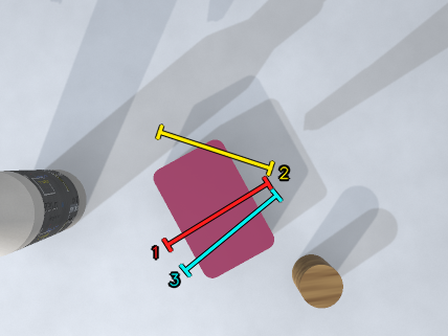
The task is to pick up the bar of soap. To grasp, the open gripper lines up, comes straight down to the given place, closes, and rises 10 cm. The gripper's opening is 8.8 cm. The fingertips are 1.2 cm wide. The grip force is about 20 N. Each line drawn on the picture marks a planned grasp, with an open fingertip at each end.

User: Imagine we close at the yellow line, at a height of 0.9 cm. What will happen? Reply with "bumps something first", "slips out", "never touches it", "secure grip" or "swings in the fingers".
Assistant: slips out
